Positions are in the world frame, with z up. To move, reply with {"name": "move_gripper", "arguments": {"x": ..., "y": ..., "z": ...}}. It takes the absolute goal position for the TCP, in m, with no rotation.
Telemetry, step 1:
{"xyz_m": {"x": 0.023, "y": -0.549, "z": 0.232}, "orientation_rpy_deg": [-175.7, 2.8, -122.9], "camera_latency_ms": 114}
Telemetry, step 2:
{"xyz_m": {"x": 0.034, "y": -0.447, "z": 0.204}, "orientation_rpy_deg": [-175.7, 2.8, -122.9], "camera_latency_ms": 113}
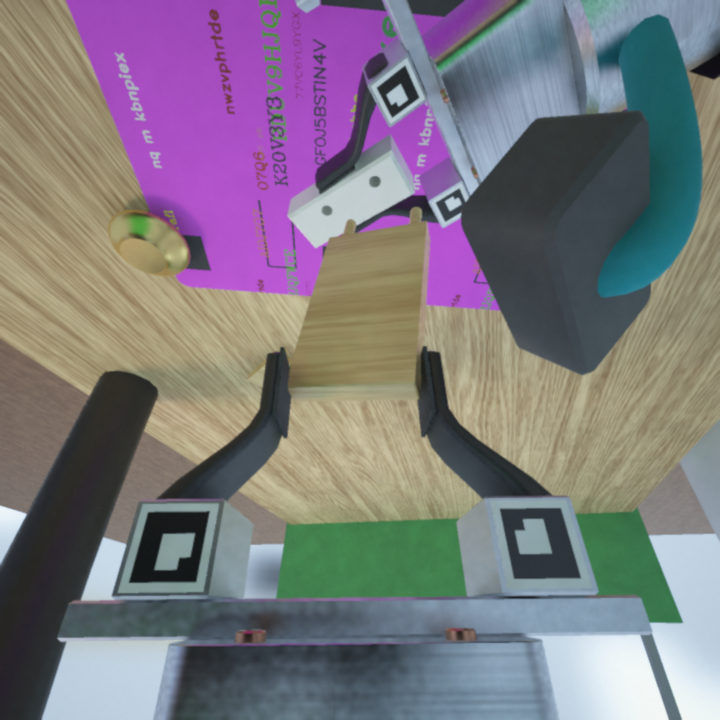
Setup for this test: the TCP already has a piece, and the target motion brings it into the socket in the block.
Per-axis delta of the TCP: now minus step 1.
{"x": 0.011, "y": 0.102, "z": -0.028}
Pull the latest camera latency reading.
113 ms
